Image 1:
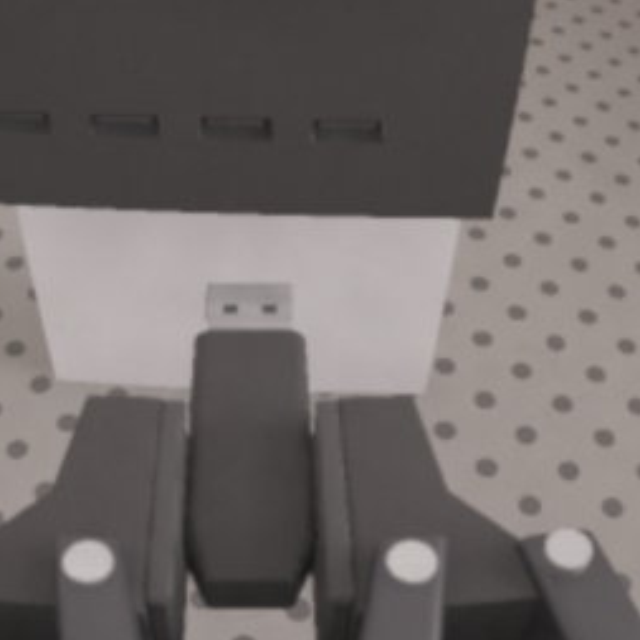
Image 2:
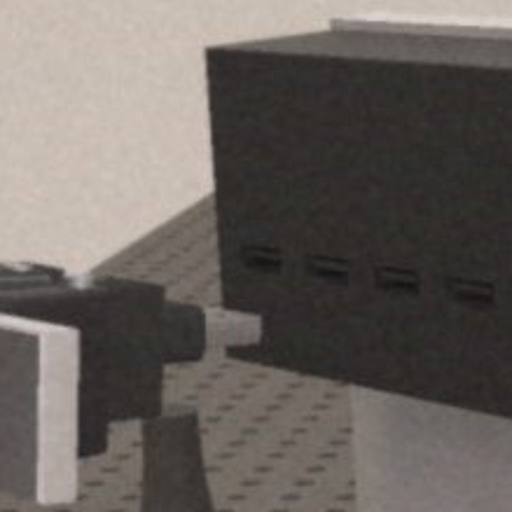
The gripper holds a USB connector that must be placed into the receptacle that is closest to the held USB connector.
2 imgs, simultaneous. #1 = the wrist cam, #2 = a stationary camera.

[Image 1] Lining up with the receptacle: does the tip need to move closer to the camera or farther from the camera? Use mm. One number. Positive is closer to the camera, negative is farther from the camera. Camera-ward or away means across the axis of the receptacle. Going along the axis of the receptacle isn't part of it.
0.6
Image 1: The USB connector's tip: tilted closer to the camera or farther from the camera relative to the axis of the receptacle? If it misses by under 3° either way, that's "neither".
farther
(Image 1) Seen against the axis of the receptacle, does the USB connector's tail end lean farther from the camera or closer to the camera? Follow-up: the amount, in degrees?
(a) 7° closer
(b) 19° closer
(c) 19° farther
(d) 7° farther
a
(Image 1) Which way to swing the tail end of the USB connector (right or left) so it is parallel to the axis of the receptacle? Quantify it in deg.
2° left
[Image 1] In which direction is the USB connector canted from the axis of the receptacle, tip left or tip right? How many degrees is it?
2° left
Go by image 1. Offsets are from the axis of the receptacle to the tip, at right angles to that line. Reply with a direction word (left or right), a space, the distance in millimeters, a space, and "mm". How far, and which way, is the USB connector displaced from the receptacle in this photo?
right 4.2 mm
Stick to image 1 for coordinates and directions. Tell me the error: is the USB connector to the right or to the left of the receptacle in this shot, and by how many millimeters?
To the right, 4.2 millimeters
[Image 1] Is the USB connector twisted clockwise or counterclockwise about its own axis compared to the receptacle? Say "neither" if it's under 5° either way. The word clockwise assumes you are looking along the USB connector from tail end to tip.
neither
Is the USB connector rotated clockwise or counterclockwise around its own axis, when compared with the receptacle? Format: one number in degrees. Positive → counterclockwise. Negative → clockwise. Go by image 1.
0
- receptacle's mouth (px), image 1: (235, 129)
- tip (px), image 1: (249, 293)
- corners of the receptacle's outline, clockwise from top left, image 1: (198, 116), (271, 118), (271, 141), (199, 139)
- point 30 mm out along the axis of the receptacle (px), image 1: (223, 254)
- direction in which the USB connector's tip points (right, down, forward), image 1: [0.00, -0.48, 0.88]
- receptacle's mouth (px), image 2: (395, 282)
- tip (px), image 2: (237, 325)
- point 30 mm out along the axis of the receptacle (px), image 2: (255, 311)
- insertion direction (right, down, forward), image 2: [0.80, -0.21, 0.57]
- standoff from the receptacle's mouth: 36.8 mm
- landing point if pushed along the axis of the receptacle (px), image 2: (410, 289)
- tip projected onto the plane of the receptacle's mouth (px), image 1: (259, 133)
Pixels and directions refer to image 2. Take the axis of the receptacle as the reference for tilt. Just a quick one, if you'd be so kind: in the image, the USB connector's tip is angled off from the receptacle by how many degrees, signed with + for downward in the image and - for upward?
+6°
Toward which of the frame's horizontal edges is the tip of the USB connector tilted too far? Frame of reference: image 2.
Toward the bottom edge
